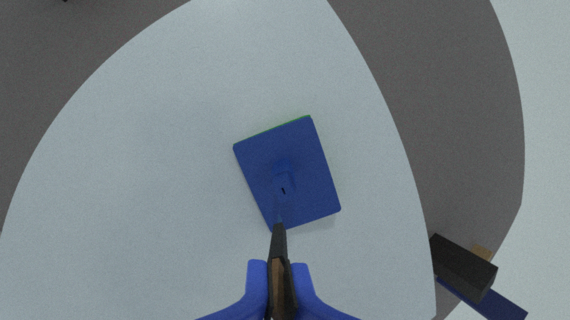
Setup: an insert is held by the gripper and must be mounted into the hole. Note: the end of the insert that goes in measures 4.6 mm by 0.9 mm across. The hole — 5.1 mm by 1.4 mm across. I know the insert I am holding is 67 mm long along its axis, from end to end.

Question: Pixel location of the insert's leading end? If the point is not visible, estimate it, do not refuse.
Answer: (280, 217)
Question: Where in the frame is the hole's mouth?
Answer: (283, 191)
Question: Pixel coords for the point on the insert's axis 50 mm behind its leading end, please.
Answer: (277, 281)
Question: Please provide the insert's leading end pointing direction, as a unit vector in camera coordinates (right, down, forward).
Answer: [-0.01, -0.25, 0.97]
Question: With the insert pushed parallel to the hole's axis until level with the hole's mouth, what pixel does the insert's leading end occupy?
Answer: (280, 201)
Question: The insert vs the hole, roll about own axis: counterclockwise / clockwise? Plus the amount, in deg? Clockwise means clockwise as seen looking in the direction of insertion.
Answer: Can't tell exactly from this view: probably between 23.0 degrees clockwise and 14.0 degrees counterclockwise. A closer look or another angle would help.
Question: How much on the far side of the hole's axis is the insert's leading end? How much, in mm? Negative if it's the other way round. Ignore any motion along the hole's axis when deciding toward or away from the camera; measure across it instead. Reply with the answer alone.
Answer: 8
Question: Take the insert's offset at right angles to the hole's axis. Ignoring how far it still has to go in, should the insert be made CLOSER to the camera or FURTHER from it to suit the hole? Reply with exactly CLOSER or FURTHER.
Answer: CLOSER
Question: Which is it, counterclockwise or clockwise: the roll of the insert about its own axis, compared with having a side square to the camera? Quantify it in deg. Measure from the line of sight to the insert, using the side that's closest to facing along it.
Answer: Can't tell exactly from this view: probably between 16.0 degrees counterclockwise and 53.0 degrees counterclockwise. I'd look again from closer, or from another side.
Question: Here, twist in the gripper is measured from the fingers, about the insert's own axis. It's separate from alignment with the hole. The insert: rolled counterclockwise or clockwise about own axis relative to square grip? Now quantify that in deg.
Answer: Can't tell exactly from this view: probably between 7.0 degrees counterclockwise and 43.0 degrees counterclockwise. I'd look again from closer, or from another side.
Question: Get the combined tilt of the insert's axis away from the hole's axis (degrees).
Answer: 0.0 degrees
